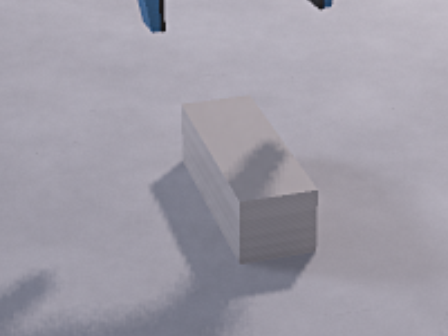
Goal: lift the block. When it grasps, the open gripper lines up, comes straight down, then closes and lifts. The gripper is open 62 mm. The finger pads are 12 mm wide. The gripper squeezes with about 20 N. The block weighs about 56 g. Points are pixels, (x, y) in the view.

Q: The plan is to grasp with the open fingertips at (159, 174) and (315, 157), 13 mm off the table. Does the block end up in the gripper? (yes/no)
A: yes
